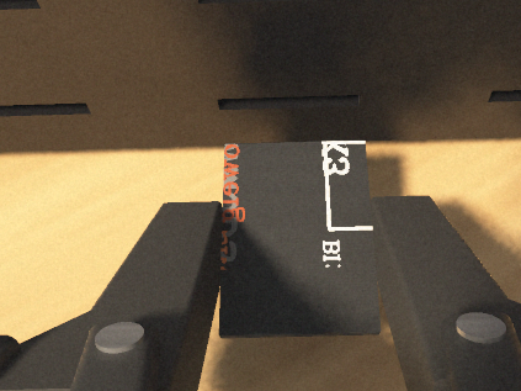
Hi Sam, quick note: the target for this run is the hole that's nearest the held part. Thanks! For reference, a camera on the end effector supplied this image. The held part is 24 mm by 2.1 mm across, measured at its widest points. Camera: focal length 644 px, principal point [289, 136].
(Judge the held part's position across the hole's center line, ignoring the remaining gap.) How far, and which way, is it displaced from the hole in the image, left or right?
0.9 mm right
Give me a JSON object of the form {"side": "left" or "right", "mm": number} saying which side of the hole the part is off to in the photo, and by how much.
{"side": "right", "mm": 0.9}
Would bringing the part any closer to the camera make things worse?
No
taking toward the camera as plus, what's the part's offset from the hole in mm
-0.8 mm
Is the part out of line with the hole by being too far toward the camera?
No
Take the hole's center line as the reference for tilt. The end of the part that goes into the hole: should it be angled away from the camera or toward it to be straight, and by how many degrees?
Away from the camera, 6°
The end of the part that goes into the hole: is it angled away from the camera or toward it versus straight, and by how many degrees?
Toward the camera, 6°
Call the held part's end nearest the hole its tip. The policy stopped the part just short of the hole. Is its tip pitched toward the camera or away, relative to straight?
Its tip is pitched toward the camera.
